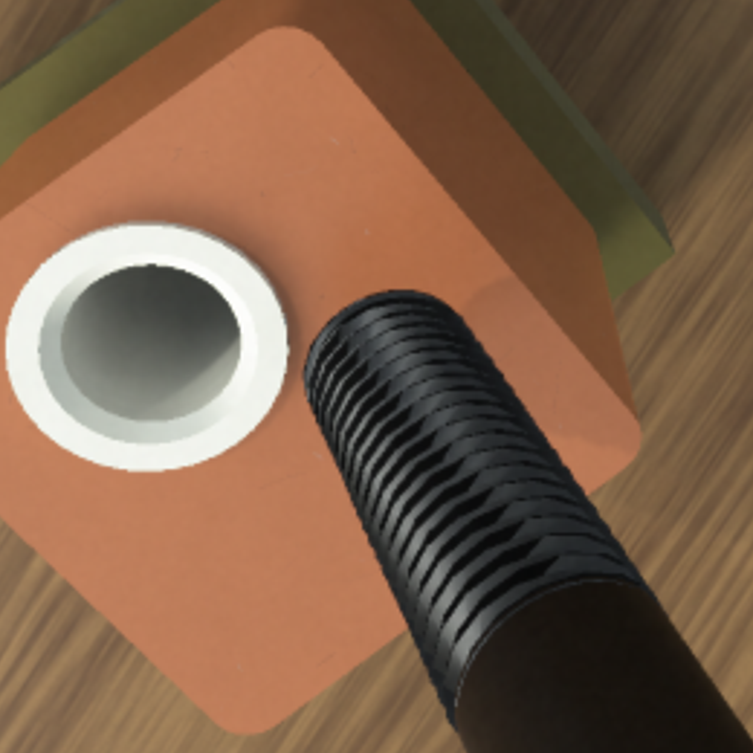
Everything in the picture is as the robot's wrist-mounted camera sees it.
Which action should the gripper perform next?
Tilt the gripped screw's rear end 16° left, pivoting on its tip. Shift the gripped screw 26 mm left and 9 mm away from the camera. Then push it straight in.
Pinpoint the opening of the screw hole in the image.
[149, 350]
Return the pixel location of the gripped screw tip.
[388, 363]
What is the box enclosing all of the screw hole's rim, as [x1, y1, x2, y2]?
[56, 270, 239, 429]
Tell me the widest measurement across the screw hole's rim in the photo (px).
183
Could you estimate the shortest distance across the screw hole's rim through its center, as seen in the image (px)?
158
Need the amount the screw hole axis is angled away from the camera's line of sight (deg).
25
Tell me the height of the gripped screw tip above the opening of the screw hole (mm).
10
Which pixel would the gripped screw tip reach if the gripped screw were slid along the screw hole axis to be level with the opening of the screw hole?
[392, 329]
